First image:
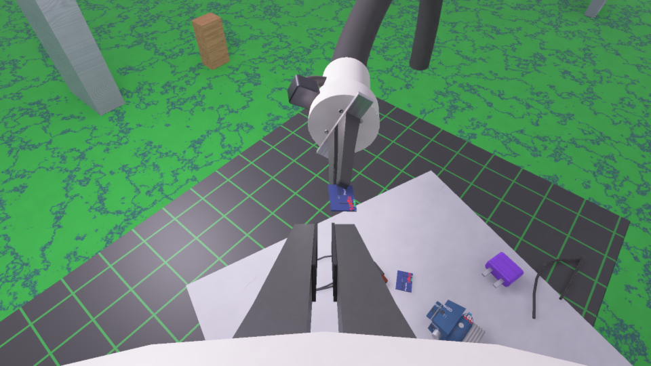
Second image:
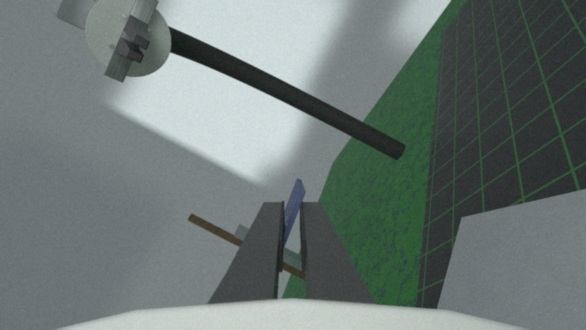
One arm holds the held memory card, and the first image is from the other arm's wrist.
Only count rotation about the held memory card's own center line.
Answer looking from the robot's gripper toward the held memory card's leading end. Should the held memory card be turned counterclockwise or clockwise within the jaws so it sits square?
Counterclockwise
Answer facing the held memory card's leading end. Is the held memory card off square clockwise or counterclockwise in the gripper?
Counterclockwise
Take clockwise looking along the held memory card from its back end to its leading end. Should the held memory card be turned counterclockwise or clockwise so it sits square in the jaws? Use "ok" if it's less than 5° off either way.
Counterclockwise
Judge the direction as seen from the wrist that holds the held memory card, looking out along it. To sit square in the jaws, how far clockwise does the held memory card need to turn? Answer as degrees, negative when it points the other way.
-21
